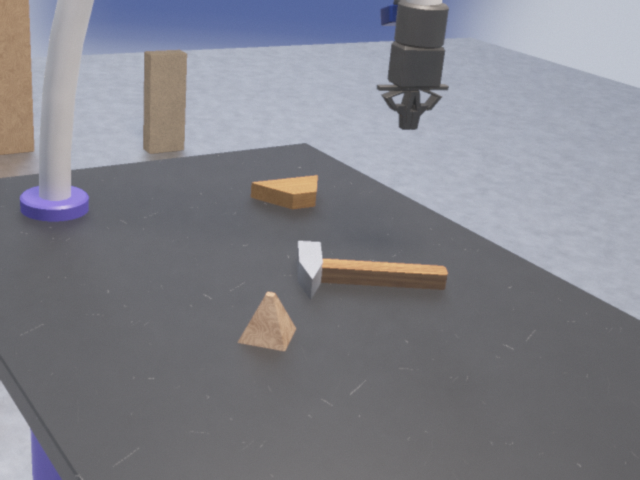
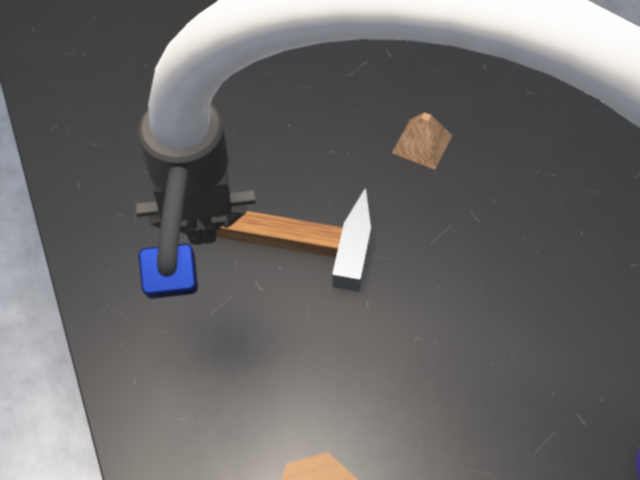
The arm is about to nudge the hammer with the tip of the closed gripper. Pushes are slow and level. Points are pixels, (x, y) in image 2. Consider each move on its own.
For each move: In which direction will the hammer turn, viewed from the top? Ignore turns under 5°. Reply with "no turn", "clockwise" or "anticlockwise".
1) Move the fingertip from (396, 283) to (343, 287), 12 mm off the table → clockwise
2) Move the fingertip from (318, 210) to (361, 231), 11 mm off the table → clockwise
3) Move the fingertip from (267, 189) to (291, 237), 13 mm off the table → anticlockwise
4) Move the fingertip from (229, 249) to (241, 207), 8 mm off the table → clockwise
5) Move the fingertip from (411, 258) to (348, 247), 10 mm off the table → no turn
